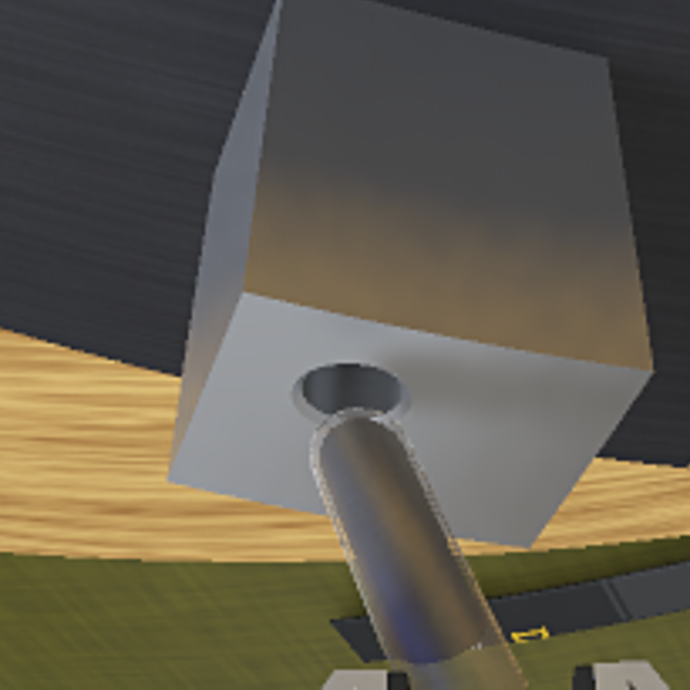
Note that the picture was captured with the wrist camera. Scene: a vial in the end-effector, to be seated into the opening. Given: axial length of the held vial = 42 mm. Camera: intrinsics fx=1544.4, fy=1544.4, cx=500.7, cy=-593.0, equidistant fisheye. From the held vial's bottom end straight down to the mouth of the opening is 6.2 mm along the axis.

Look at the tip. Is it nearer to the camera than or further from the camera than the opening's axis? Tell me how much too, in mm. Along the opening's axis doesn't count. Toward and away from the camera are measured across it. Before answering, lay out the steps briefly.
Tip at [347, 422], opening at [351, 398]
Gap along the axis ≈ 6.2 mm
Pushed straight in, it lands at [349, 367]
Its miss has a component of 31.0 px nearer to the camera
Scale that way ≈ 6.64 px/mm
Offset = 31.0 / 6.64 = 4.7 mm
Final answer: Nearer, 4.7 mm
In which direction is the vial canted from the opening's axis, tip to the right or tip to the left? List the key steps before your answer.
Tip at [347, 422]
20 mm back along its center line: [422, 598]
If it were straight, that would be at [338, 620]
The difference has a component of 82.7 px to the right
At about 13.67 px/mm, that's 82.7 / 13.67 = 6.0 mm
Its back end leans asin(6.0 / 20) = 17° that way, so its tip points to the left
Final answer: Left
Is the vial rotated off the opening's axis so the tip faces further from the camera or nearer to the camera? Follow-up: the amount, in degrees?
Further, 7 degrees
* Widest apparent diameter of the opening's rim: 101 px
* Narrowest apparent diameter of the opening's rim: 57 px
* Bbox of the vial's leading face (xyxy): [325, 407, 369, 437]
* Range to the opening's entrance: 14.4 cm
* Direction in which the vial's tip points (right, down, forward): [-0.35, -0.17, 0.92]
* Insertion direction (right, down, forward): [-0.04, -0.28, 0.96]
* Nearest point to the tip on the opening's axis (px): [349, 452]
